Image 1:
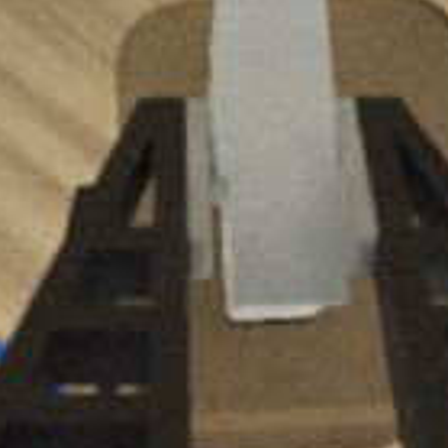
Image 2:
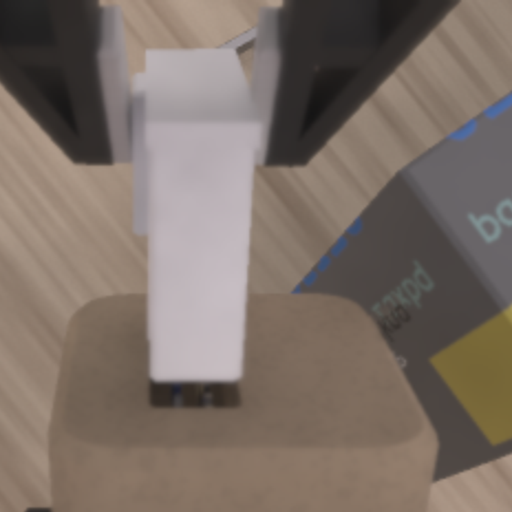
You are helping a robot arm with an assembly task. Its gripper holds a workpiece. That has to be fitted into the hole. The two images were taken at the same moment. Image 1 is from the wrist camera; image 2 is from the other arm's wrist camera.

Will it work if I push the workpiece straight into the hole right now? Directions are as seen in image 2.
Not yet. Swing the workpiece's back end 4 deg farther from the camera, pivoting on its leading end. Then push it straight in.
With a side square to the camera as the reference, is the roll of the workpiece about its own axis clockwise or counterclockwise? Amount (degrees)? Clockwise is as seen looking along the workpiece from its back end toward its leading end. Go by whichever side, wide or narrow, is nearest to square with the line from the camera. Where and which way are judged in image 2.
3 deg counterclockwise
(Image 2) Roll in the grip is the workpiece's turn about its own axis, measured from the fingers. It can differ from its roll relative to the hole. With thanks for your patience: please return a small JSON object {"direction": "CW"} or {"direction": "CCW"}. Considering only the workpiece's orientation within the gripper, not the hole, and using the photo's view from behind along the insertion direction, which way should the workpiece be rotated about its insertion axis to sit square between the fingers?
{"direction": "CW"}
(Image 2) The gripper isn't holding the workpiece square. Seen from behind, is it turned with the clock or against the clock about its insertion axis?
It's turned against the clock.
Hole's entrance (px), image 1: [260, 186]
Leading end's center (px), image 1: [261, 177]
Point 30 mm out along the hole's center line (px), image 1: [283, 94]
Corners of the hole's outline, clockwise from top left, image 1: [207, 57], [294, 52], [316, 322], [225, 326]
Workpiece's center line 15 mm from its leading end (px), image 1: [273, 146]
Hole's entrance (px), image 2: [190, 353]
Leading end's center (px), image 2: [190, 320]
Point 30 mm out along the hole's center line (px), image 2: [197, 35]
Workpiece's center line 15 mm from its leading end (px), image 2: [194, 172]
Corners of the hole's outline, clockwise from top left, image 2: [148, 308], [223, 308], [242, 408], [149, 408]
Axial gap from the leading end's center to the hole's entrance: 3.5 mm
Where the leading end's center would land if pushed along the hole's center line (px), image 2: [189, 353]
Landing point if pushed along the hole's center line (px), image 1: [259, 186]
